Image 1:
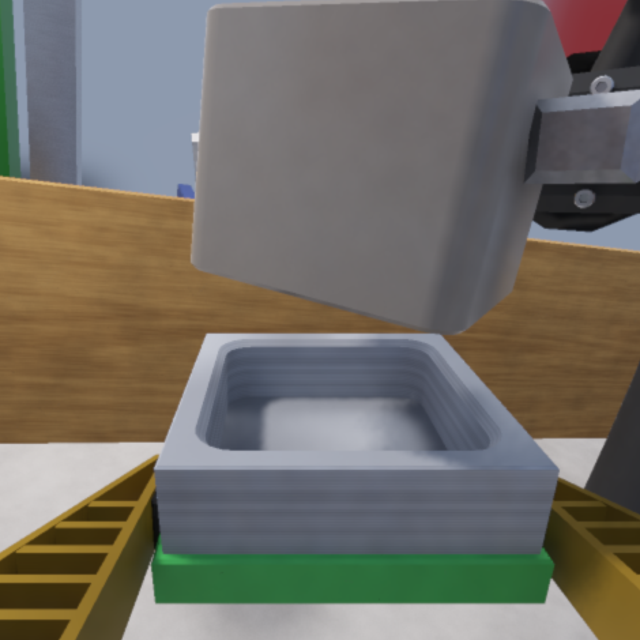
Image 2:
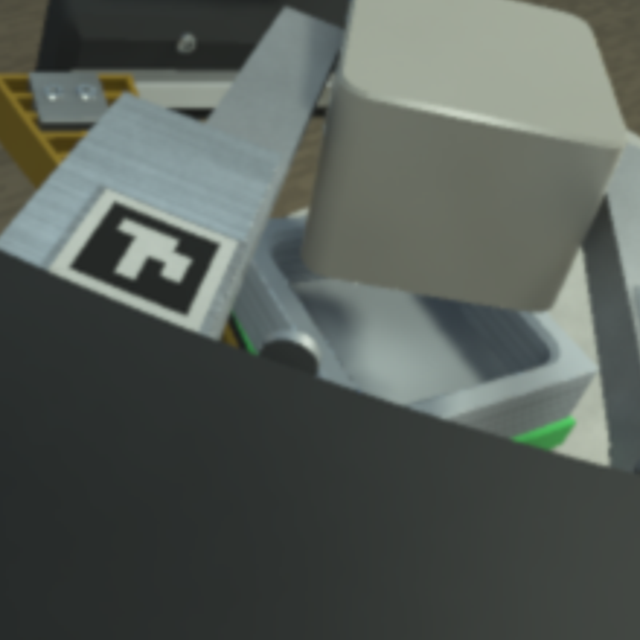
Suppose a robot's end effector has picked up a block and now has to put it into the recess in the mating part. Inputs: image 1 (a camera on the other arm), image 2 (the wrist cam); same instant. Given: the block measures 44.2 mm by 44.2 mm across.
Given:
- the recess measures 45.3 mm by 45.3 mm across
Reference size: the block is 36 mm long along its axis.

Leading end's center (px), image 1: (360,279)
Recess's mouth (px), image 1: (335,381)
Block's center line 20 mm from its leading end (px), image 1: (383,157)
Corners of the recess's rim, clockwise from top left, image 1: (227,341), (423,341), (503,445), (199,445)
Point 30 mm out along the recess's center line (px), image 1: (342,220)
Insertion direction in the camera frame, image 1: [0.00, 0.93, 0.36]
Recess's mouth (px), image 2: (414,298)
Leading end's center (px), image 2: (430,214)
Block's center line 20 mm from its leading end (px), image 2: (457,125)
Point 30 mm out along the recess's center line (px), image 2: (467,175)
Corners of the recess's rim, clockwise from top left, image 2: (264,236), (441,217), (563,355), (377,406)
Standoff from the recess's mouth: 20.2 mm
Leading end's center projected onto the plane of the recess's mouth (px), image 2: (396,295)
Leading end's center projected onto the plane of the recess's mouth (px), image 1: (354,385)
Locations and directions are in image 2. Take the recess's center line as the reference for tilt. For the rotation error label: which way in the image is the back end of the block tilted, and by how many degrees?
Left, 4°
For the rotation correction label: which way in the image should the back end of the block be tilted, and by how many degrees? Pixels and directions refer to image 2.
Right, 4°
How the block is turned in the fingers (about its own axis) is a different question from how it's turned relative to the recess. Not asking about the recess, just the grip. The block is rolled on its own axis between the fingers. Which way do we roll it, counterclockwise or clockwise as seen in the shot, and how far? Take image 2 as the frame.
Clockwise, 6°
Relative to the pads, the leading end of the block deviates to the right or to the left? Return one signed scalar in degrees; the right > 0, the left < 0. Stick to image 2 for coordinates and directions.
8
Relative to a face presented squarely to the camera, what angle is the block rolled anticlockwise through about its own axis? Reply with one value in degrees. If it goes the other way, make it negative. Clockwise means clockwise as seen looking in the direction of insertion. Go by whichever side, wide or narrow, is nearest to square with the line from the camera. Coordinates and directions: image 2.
11
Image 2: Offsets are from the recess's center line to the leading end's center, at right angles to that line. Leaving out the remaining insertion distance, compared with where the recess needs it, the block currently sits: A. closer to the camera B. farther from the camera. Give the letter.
A
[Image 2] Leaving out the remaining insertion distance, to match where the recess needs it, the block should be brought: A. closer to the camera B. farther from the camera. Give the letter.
B
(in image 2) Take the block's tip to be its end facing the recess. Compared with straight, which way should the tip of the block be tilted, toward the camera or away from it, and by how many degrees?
Toward the camera, 6°
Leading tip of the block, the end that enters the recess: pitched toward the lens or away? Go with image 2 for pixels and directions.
Away
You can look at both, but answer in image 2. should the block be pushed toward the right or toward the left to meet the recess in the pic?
toward the right
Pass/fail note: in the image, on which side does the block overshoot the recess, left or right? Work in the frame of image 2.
Left
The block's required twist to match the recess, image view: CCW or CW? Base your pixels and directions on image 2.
CCW
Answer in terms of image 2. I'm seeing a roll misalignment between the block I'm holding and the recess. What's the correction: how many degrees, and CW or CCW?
32° CCW
